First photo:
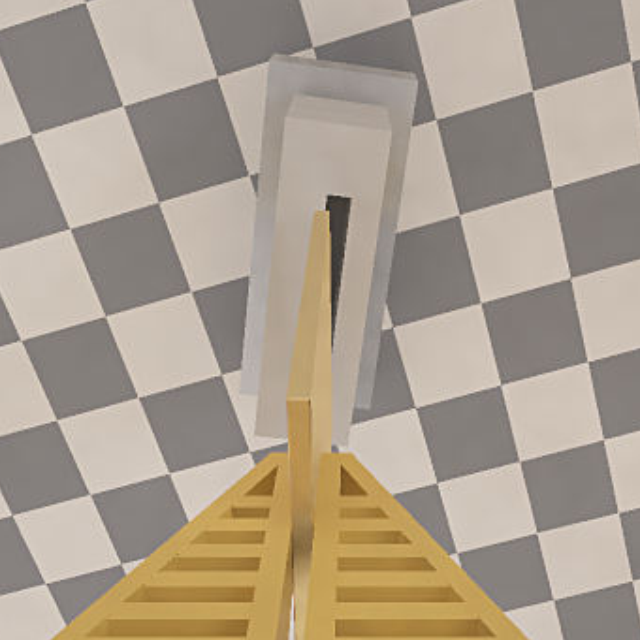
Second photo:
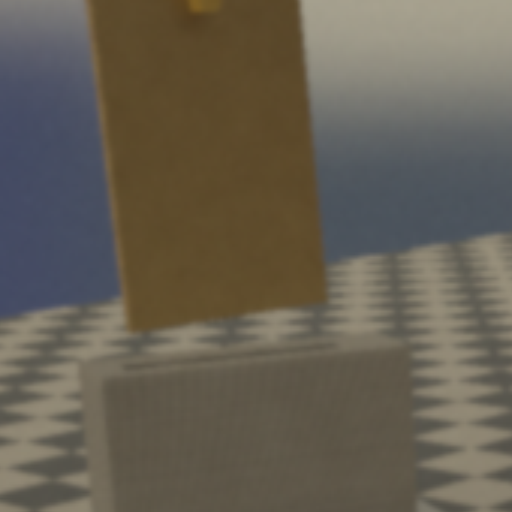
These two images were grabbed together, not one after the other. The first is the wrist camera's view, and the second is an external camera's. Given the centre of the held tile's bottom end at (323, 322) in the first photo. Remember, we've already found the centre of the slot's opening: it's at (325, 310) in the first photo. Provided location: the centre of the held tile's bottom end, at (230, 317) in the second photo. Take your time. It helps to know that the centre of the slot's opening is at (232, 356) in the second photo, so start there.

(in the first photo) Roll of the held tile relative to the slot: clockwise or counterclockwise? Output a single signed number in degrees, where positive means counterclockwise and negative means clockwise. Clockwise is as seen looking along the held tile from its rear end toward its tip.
8

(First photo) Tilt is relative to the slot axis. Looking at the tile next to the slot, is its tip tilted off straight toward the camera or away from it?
Its tip is tilted off toward the camera.
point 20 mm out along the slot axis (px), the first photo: (322, 342)
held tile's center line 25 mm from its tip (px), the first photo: (319, 372)
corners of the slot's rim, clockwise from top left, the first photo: (327, 194), (351, 197), (323, 416), (301, 413)
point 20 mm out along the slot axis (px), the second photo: (226, 259)
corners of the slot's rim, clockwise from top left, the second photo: (119, 366), (333, 343), (341, 346), (125, 369)
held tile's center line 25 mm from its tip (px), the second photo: (216, 194)
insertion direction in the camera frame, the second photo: [0.02, 0.96, 0.30]
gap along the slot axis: 8.1 mm
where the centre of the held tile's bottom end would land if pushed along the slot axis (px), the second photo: (232, 356)
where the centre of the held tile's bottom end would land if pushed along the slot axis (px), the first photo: (324, 310)

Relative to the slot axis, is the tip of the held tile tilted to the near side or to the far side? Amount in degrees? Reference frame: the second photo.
0°
